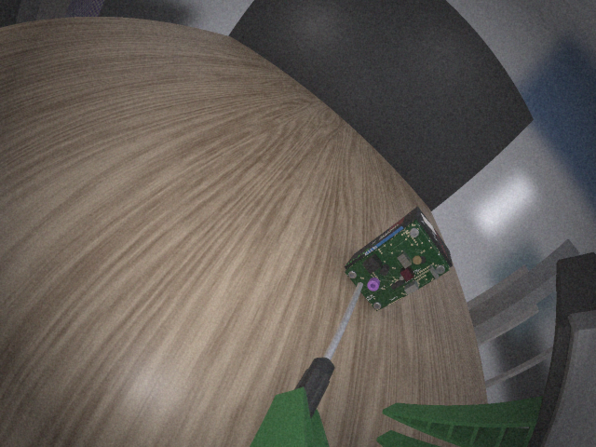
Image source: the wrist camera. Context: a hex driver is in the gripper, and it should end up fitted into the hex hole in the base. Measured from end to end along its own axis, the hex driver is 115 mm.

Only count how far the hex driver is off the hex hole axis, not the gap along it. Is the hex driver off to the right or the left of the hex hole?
It's off to the left.
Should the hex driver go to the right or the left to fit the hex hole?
It should go to the right.
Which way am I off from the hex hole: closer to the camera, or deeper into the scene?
Closer to the camera.
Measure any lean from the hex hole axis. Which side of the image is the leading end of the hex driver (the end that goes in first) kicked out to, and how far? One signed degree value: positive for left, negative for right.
4.1°
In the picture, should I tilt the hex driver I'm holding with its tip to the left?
No
